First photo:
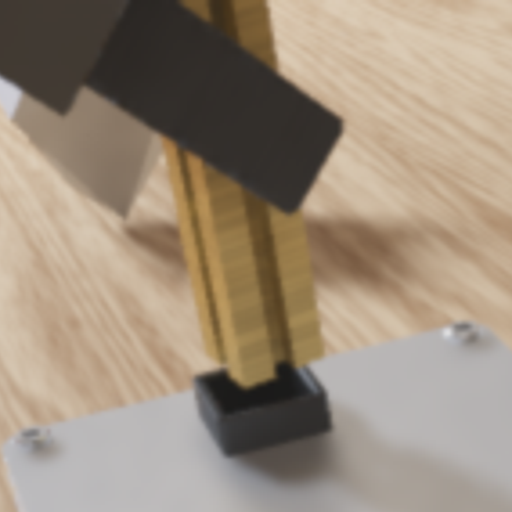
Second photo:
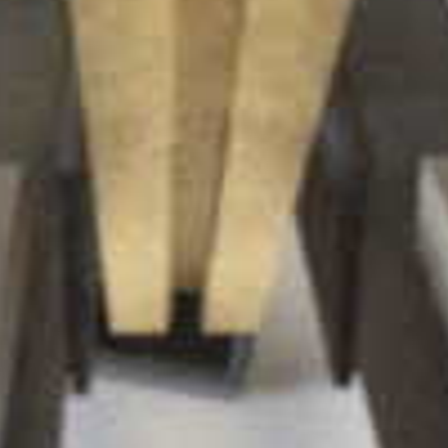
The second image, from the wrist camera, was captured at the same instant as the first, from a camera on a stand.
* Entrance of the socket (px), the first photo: [258, 384]
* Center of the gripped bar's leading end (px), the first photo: [265, 355]
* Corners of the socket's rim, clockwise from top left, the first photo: [202, 376], [289, 355], [315, 391], [226, 414]
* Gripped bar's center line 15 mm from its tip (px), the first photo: [249, 271]
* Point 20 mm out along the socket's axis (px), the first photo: [238, 270]
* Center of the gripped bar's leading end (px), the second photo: [185, 261]
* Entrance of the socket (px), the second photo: [172, 289]
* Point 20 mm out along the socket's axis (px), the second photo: [170, 229]
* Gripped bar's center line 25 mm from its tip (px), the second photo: [190, 182]
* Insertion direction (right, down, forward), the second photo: [-0.02, 0.36, 0.93]
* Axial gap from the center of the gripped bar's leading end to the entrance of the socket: 5.1 mm
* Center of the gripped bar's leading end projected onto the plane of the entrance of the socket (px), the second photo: [185, 276]
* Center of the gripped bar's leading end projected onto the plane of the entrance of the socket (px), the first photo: [269, 384]

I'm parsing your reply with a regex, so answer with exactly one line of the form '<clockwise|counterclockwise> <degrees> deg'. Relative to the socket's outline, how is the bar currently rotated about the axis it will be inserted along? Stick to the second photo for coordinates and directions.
counterclockwise 10.7 deg

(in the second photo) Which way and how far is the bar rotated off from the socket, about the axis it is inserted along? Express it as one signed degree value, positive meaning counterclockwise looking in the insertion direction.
+10.7°

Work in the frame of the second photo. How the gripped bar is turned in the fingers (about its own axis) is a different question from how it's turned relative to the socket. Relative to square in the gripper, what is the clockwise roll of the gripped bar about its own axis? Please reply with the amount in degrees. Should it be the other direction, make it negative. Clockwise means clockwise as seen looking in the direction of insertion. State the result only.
1.5

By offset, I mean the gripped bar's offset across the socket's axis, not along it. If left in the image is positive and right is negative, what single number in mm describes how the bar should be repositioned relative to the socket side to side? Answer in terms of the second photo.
+1.4 mm

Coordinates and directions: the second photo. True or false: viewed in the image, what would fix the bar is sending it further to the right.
False

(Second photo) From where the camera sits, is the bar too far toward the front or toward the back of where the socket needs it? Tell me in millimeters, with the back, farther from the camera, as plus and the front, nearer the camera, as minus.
+1.5 mm

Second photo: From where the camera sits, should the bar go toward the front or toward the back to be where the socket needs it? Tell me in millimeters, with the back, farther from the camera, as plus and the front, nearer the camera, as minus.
-1.5 mm

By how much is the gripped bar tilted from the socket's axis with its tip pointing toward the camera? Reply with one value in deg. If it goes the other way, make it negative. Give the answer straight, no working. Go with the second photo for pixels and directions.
-1.3
